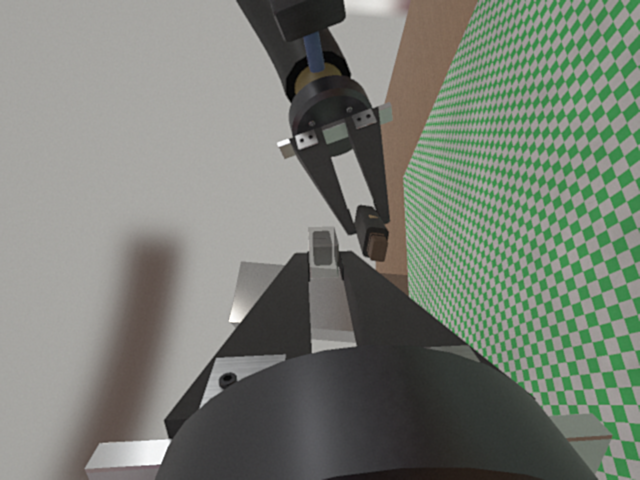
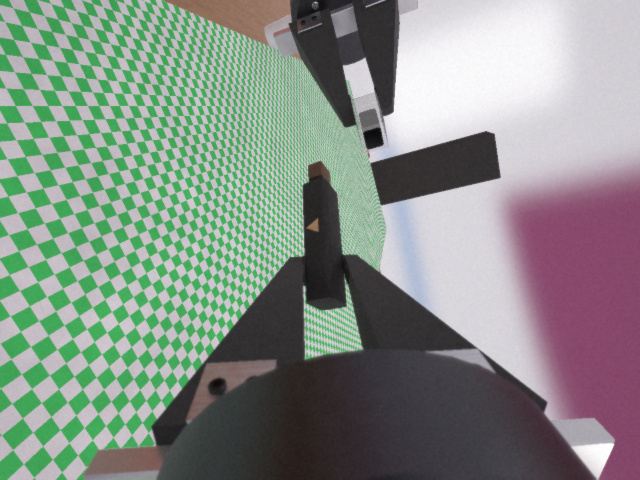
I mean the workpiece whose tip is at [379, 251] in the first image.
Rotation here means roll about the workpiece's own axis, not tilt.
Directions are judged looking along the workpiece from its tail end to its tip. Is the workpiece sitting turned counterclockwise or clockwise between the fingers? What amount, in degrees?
27 degrees counterclockwise
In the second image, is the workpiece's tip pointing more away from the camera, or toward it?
Away
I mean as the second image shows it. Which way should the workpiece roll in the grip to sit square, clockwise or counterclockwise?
Clockwise
